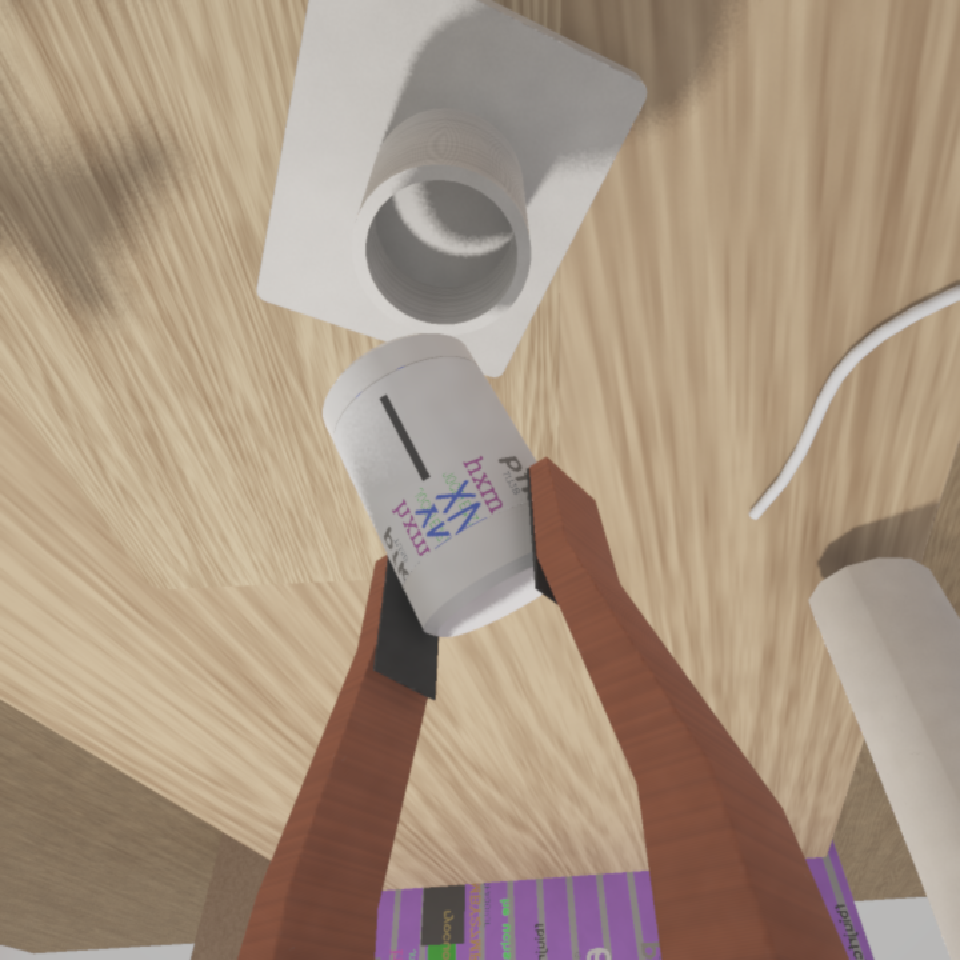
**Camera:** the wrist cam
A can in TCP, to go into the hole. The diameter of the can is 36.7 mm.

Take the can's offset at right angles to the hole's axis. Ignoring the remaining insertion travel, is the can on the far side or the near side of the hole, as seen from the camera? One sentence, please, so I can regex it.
It is on the far side.
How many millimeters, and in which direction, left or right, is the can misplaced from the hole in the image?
7 mm, left
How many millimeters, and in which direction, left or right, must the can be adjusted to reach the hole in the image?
7 mm, right
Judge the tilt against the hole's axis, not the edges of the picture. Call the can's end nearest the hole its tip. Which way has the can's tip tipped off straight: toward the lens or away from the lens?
Toward the lens, by 16°.
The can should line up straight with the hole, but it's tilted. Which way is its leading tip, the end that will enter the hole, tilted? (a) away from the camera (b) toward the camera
b
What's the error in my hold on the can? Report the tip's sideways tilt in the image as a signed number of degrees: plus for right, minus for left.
-31°
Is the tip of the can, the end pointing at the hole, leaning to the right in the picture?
No
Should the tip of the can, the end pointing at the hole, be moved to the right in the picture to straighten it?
Yes
